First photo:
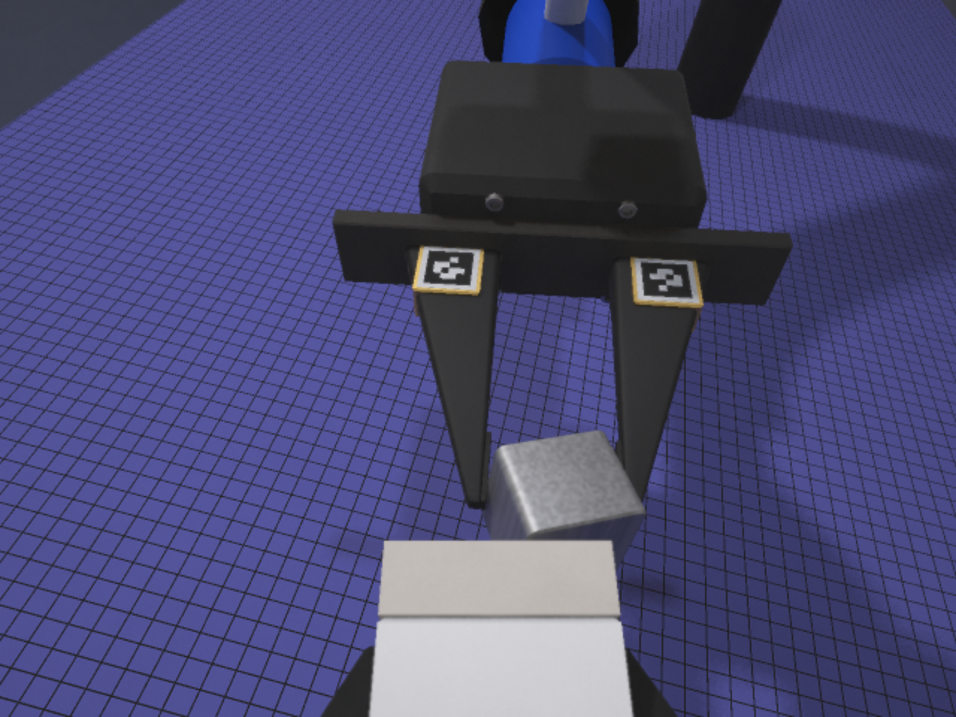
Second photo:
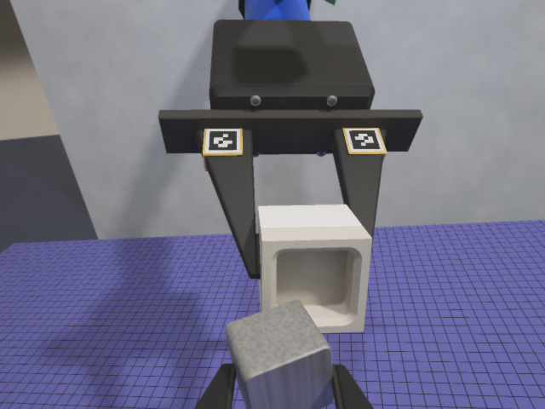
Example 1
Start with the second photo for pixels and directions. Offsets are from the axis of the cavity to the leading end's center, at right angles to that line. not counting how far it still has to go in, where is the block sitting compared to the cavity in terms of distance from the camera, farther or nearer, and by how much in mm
farther, 9 mm
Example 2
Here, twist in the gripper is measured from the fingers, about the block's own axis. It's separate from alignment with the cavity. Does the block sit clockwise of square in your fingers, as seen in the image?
No
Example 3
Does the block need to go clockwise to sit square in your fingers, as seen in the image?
Yes
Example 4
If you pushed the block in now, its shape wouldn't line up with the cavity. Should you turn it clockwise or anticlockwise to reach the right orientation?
Turn it clockwise.
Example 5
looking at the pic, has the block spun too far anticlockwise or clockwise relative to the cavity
anticlockwise
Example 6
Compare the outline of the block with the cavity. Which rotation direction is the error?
Counterclockwise
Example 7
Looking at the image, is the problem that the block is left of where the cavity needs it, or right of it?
It's left of it.
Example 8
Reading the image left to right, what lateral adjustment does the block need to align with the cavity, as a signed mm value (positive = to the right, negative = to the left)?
+18 mm
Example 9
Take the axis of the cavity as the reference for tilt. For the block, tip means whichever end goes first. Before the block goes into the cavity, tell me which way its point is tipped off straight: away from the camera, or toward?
Toward
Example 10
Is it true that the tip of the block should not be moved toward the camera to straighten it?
Yes
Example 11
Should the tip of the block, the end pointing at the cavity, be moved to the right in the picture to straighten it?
Yes
